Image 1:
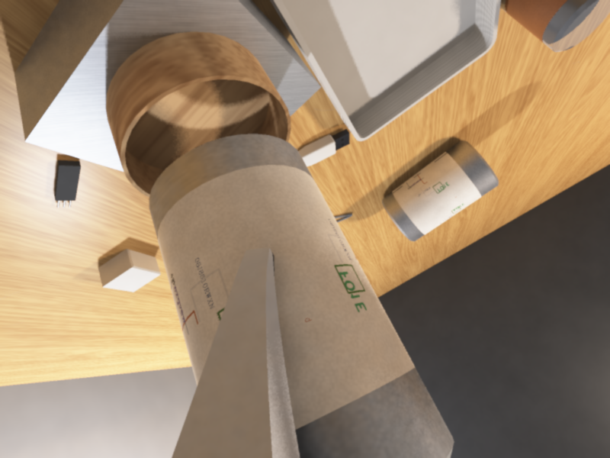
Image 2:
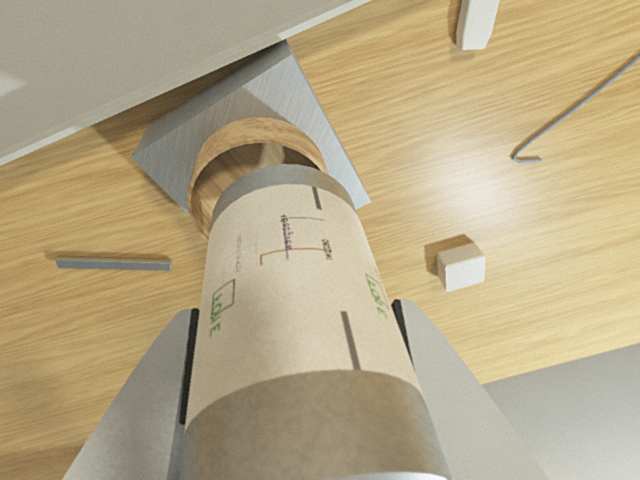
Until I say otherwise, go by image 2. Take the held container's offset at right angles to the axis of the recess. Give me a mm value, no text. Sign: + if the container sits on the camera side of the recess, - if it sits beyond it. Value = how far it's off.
-1
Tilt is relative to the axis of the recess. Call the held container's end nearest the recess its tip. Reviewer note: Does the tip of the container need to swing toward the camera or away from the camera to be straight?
The tip needs to swing 2° away from the camera.
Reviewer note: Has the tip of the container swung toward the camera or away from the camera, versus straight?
The tip has swung 2° toward the camera.
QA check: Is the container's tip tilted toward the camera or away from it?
The tip is tilted 2° toward the camera.
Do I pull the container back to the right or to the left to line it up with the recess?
left
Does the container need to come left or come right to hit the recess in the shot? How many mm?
Left, 8 mm
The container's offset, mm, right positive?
8 mm
